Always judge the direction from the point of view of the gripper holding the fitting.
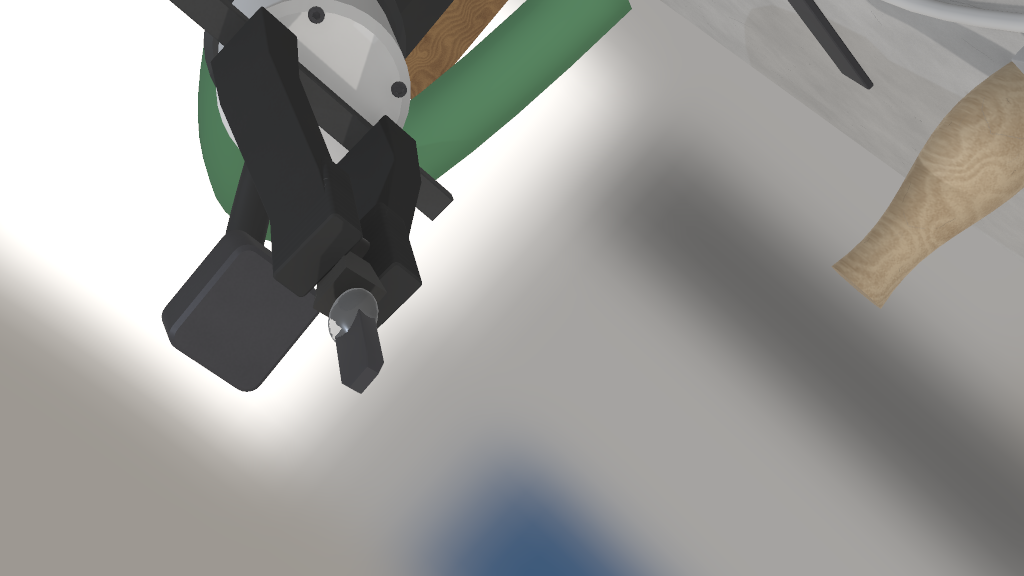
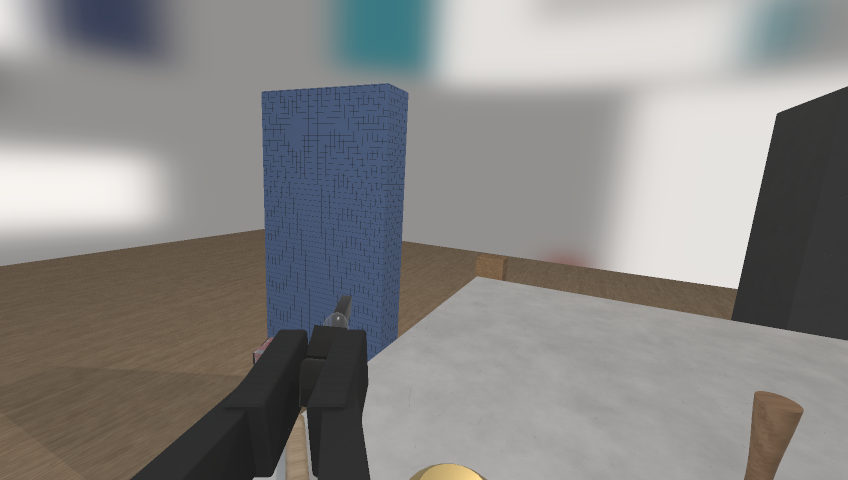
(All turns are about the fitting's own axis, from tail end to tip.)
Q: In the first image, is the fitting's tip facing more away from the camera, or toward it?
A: Toward
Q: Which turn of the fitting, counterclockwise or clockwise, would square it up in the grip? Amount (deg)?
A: 5.7° counterclockwise
